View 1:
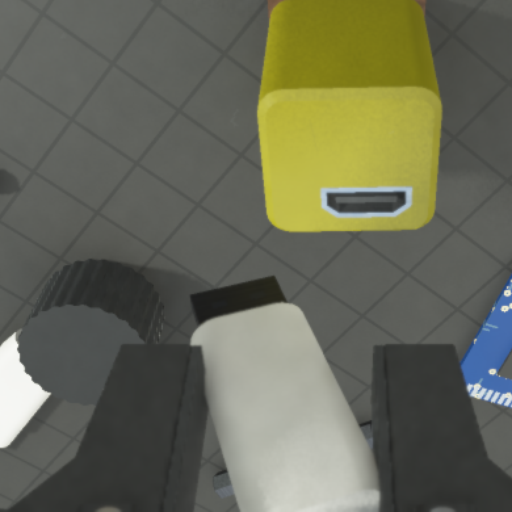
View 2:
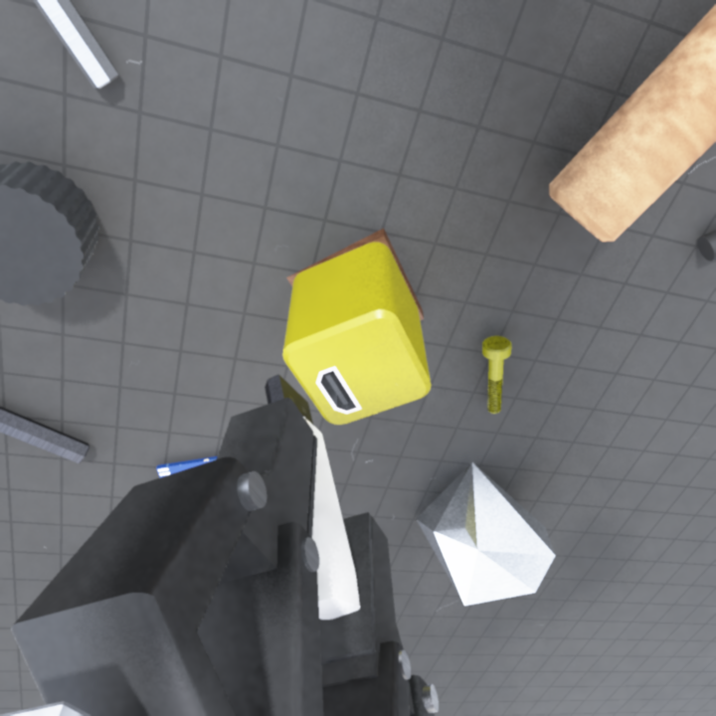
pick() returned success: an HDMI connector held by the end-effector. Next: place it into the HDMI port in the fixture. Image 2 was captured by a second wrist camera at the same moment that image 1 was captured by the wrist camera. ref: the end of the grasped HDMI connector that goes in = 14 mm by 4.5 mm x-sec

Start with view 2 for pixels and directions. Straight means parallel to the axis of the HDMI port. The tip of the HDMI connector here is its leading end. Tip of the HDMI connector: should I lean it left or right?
Right.
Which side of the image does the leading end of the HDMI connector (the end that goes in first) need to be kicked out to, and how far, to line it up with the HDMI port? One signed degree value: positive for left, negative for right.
-15°
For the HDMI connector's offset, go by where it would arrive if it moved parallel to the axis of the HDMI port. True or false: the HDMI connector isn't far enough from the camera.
True
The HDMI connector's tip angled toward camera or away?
toward
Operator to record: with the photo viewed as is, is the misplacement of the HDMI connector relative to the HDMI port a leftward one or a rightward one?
Leftward
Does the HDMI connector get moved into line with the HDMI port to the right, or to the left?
right
